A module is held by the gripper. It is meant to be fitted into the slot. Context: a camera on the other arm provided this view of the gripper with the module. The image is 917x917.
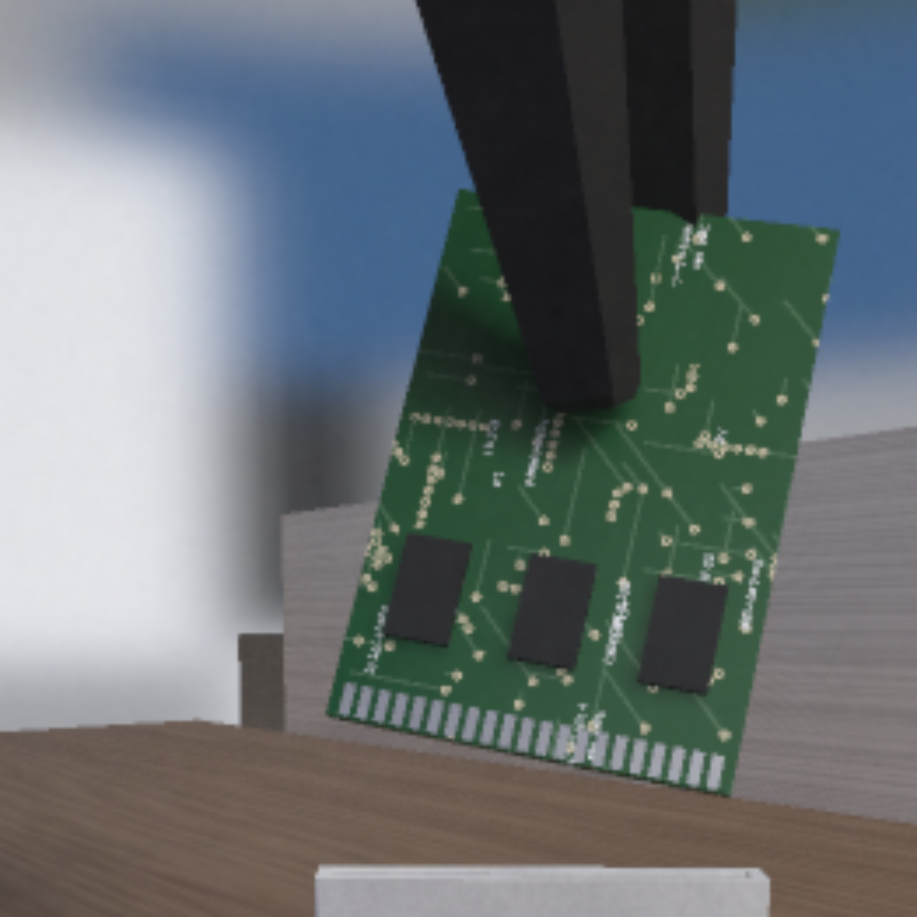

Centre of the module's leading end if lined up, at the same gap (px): [542, 759]
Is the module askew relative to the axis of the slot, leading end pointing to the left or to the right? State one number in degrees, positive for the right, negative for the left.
-12
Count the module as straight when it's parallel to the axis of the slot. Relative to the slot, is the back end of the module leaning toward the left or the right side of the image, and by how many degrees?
Toward the right side, 12 degrees
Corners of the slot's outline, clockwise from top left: [333, 870], [746, 871], [751, 876], [331, 874]
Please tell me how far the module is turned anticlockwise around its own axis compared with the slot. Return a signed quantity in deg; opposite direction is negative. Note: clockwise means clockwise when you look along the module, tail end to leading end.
-10
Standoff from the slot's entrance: 12.3 mm
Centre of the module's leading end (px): [521, 755]
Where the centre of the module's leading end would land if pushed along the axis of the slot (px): [520, 867]
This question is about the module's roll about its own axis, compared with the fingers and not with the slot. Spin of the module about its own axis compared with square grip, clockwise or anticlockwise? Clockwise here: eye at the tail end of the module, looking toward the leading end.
Anticlockwise
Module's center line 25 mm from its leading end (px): [570, 537]
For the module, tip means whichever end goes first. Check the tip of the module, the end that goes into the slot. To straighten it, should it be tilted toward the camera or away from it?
Away from it
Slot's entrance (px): [540, 873]
